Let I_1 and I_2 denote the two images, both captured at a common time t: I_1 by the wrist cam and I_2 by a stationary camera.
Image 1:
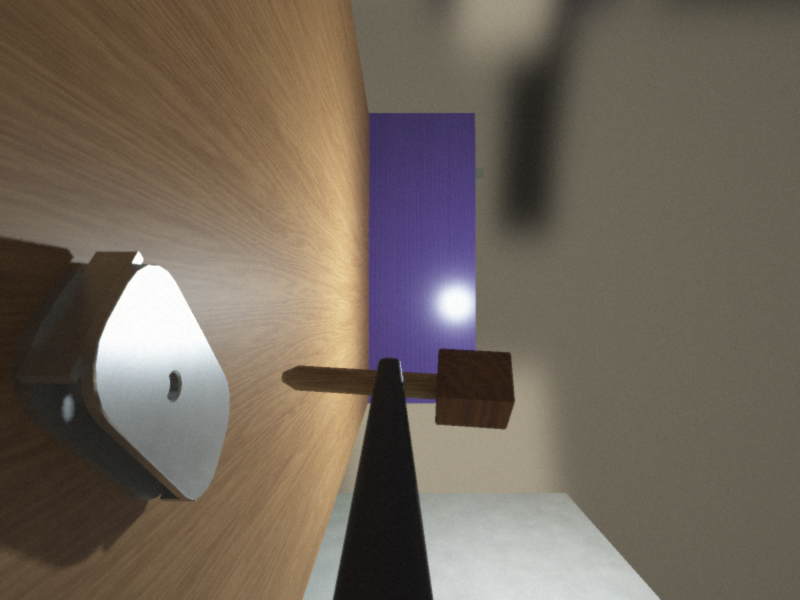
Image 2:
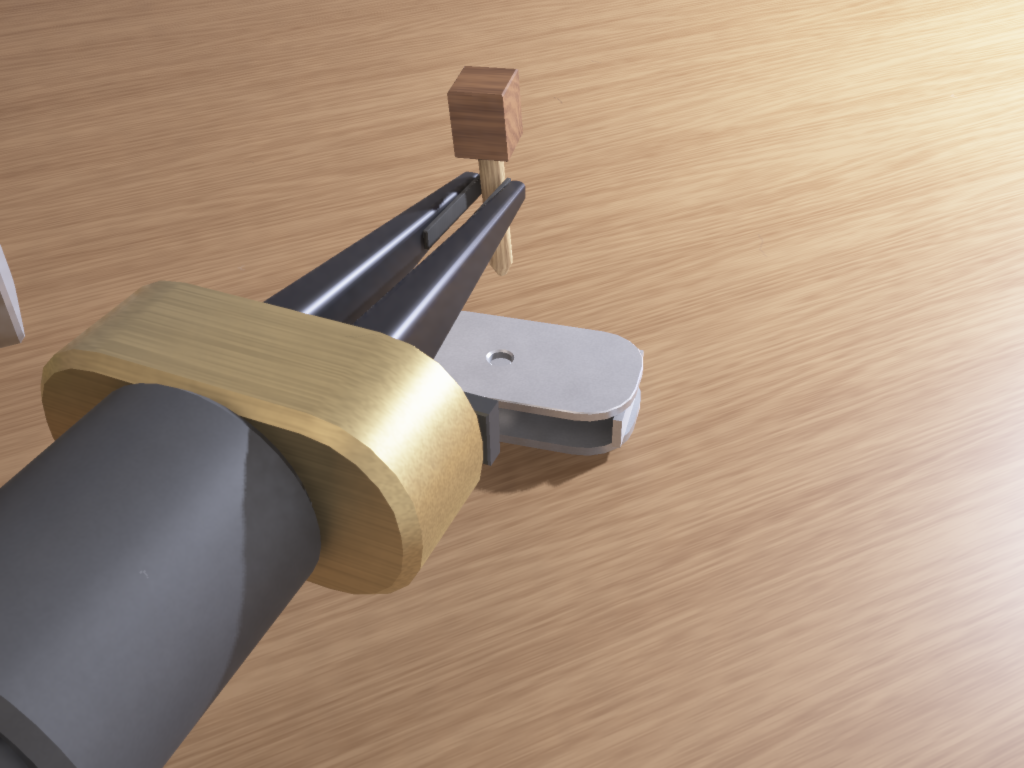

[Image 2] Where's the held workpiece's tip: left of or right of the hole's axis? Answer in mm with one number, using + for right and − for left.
1

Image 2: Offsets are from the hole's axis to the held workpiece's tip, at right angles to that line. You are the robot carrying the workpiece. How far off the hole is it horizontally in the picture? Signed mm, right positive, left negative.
+1 mm

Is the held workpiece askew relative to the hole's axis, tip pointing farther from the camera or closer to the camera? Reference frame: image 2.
farther

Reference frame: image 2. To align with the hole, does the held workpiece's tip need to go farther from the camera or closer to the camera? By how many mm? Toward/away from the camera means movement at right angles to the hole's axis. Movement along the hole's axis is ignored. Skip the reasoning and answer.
closer, 3 mm

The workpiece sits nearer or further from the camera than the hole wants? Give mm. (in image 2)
Further, 3 mm.
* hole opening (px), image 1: (174, 386)
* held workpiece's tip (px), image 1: (283, 376)
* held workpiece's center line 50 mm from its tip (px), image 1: (445, 387)
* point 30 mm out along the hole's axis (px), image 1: (272, 386)
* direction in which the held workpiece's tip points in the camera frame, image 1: [-1.00, -0.05, 0.09]
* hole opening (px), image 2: (500, 357)
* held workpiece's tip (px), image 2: (502, 272)
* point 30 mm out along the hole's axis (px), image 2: (498, 284)
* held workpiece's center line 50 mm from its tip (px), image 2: (488, 138)
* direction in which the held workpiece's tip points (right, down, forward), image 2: [0.07, 0.73, 0.68]
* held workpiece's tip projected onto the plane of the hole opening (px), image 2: (504, 351)
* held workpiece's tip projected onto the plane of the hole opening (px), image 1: (178, 376)
